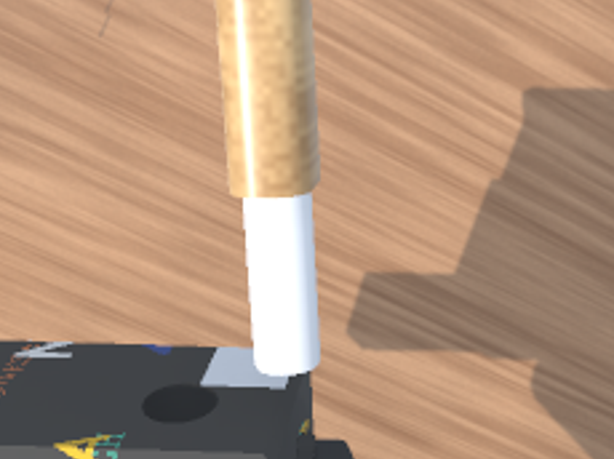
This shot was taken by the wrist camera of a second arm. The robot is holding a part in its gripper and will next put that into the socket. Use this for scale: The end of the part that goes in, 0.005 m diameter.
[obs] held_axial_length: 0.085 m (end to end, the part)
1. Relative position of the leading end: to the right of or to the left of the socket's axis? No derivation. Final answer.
right

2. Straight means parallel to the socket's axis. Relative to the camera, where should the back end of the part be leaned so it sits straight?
Toward the camera

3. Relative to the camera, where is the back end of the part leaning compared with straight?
Away from the camera

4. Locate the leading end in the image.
(288, 363)

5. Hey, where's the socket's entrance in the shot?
(180, 402)

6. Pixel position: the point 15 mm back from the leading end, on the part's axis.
(275, 170)

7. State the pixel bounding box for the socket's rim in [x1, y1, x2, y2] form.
[142, 383, 218, 423]

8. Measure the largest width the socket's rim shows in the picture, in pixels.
77 px

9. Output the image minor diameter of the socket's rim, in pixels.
39 px

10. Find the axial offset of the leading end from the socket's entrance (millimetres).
2.9 mm

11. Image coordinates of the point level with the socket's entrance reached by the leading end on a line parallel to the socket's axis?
(289, 396)

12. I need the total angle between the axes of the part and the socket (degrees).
9.2 degrees
